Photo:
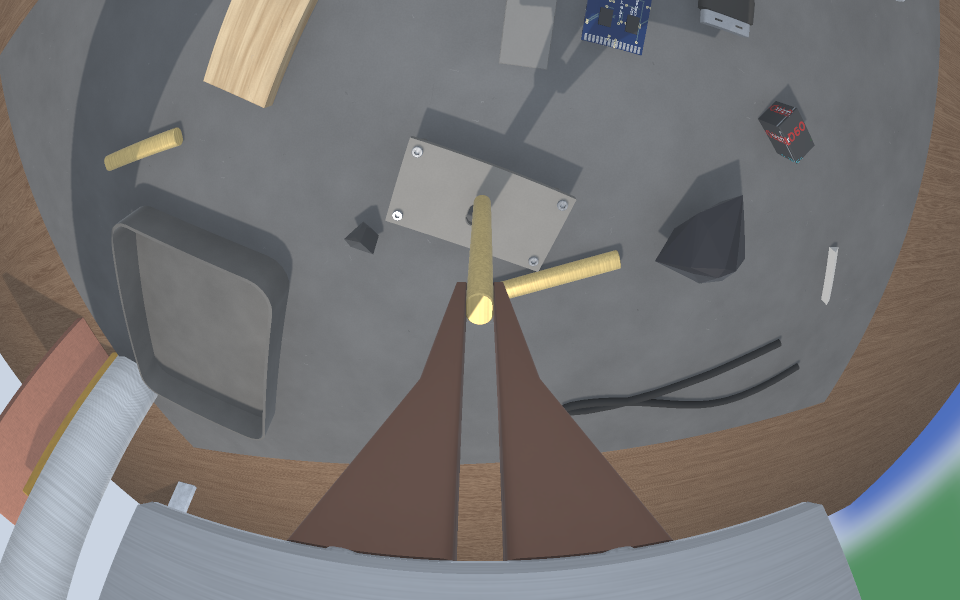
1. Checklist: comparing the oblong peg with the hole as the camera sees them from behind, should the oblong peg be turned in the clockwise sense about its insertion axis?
Yes

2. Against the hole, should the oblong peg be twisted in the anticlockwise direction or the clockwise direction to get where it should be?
clockwise

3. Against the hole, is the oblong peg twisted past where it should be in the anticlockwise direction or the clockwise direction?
anticlockwise

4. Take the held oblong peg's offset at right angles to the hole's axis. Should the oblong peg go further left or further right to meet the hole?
left

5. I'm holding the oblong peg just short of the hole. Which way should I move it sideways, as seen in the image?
Left.

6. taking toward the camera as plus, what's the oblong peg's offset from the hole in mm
+6.8 mm

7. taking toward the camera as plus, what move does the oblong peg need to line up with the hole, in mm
-6.8 mm

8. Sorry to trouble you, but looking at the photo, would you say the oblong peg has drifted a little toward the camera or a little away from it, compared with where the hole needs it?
toward
